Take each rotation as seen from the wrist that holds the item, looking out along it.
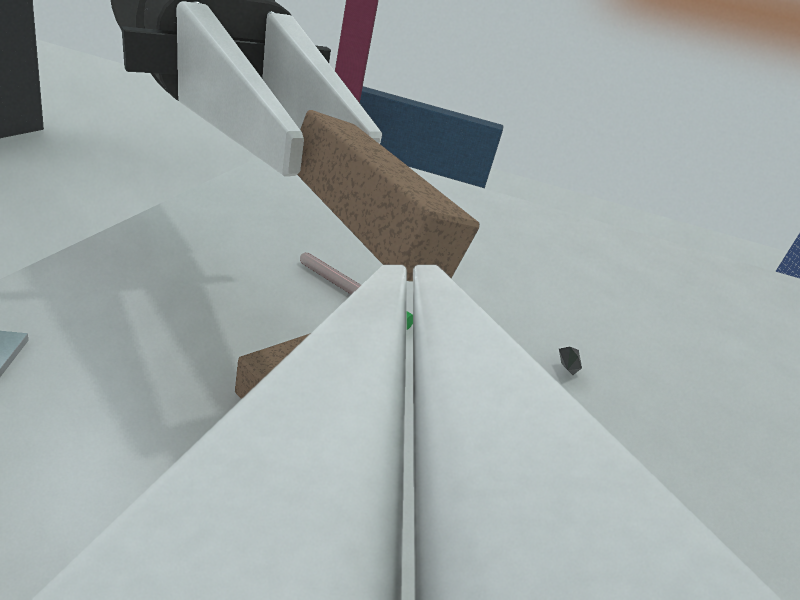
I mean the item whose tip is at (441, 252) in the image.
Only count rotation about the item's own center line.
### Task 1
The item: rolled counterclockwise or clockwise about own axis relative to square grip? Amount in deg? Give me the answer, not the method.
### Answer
15° counterclockwise

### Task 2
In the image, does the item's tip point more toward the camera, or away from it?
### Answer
Toward
